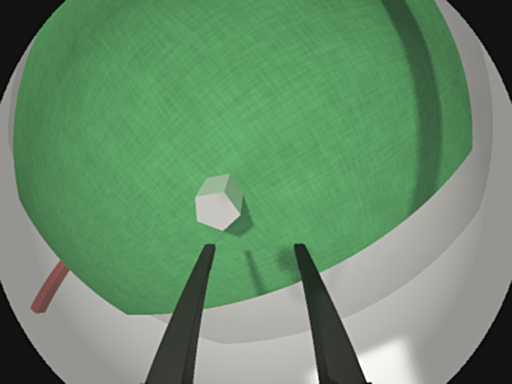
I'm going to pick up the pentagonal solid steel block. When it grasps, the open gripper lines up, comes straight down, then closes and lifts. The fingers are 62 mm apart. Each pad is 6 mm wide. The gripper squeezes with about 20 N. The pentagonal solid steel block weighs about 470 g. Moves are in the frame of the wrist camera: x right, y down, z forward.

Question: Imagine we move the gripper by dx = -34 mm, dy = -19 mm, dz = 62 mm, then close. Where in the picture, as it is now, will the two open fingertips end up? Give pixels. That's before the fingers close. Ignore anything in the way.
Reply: (198, 212) and (252, 212)

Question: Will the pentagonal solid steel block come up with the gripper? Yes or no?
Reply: No
